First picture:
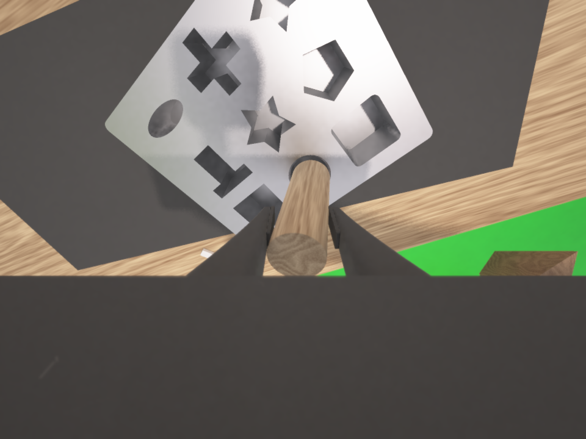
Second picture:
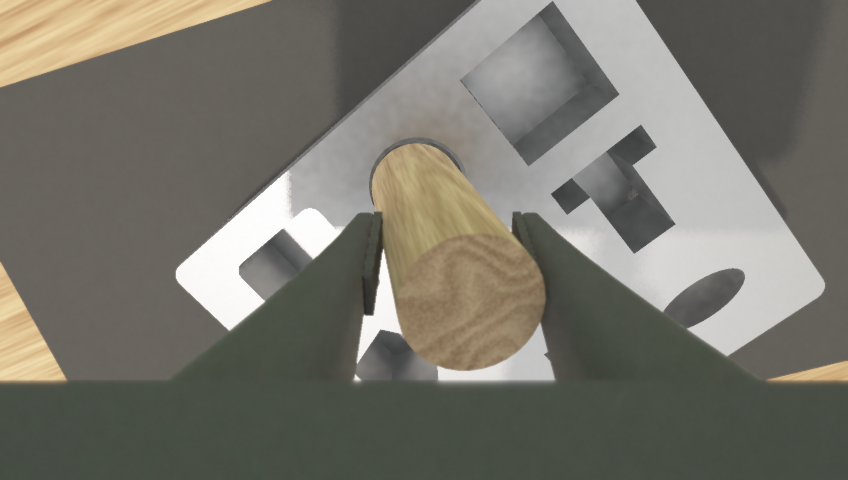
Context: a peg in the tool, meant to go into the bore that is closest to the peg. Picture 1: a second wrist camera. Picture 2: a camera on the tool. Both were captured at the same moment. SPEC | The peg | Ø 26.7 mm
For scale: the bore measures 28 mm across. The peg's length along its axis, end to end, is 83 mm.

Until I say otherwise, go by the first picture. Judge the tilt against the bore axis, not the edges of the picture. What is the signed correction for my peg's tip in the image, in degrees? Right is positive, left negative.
-8°
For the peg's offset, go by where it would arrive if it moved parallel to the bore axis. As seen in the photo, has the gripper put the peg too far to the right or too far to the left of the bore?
It has put it too far to the right.
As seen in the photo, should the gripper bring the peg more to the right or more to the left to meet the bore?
It should bring it more to the left.
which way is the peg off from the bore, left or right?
right
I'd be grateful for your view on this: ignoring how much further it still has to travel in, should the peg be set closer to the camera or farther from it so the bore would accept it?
closer
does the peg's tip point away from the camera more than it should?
yes
